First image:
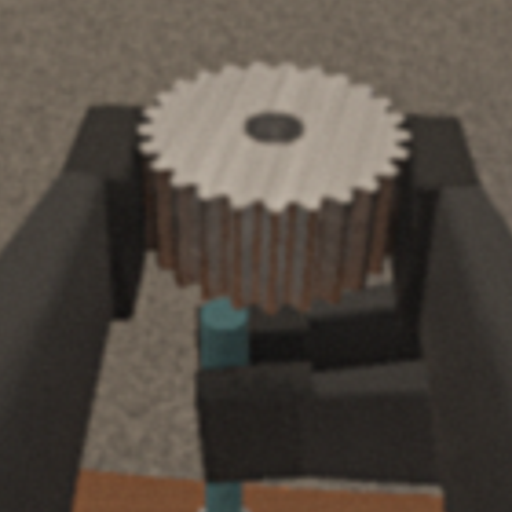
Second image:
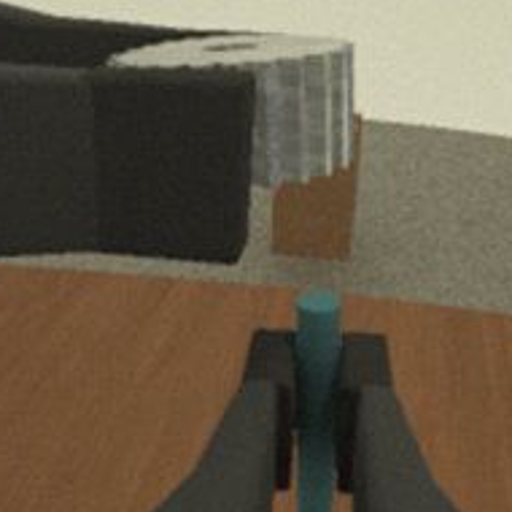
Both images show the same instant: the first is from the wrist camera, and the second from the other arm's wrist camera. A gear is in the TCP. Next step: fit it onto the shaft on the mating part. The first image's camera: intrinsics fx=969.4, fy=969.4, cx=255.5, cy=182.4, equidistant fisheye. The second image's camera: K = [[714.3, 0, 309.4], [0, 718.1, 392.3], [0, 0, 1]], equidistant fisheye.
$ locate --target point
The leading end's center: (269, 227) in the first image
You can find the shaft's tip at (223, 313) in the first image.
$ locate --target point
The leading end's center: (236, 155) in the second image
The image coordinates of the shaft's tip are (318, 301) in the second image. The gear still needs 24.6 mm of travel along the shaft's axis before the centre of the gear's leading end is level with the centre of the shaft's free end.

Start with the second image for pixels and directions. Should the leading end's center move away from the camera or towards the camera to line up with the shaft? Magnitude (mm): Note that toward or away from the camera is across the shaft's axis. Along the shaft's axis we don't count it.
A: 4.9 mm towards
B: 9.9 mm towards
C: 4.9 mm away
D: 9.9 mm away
C

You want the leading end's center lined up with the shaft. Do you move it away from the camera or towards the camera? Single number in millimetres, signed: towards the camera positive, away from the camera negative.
-4.9

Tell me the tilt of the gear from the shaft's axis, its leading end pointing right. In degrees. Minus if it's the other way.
2

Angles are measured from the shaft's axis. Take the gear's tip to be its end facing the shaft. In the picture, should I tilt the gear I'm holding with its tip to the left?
Yes

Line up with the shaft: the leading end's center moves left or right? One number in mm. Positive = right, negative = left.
11.6

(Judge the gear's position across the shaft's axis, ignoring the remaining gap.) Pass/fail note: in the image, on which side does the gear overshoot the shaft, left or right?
Left
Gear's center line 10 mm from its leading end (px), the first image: (272, 161)
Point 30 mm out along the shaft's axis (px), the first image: (223, 143)
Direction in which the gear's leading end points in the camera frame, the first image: [-0.02, 0.81, 0.59]
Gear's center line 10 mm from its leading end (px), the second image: (232, 82)
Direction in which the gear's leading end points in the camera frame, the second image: [0.02, 0.82, 0.57]
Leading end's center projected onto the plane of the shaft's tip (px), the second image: (242, 317)
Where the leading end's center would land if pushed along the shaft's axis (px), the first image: (264, 366)
